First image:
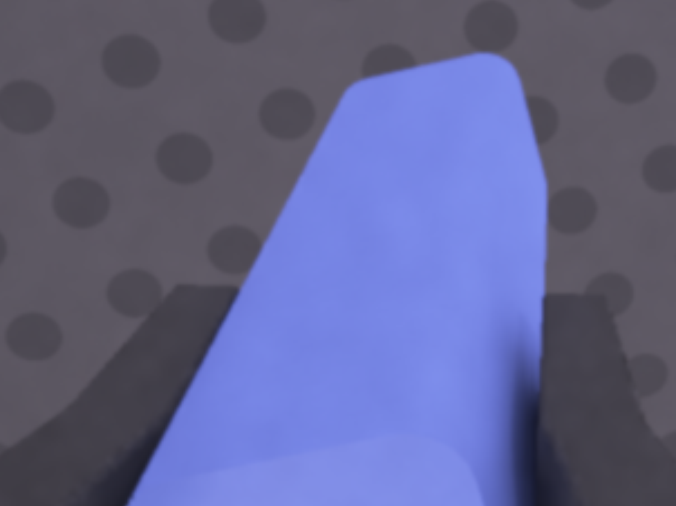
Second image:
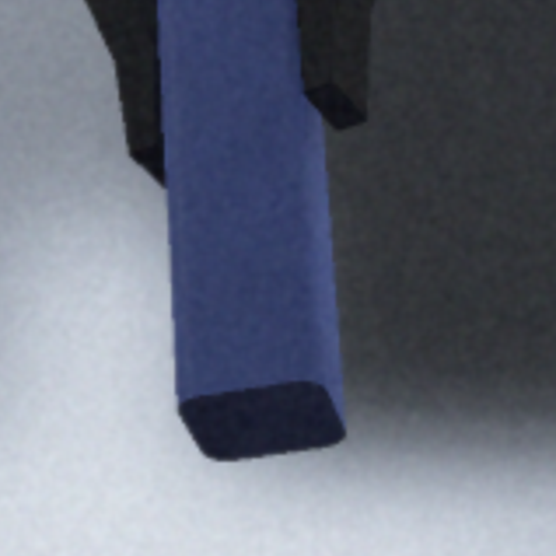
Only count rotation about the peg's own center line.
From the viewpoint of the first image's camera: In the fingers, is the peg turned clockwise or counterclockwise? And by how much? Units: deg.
15° counterclockwise

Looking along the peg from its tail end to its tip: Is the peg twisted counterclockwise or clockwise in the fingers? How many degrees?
15° counterclockwise

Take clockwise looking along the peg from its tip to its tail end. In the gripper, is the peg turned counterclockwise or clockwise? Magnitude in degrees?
15° clockwise

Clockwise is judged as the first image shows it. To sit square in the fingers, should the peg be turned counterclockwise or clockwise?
clockwise
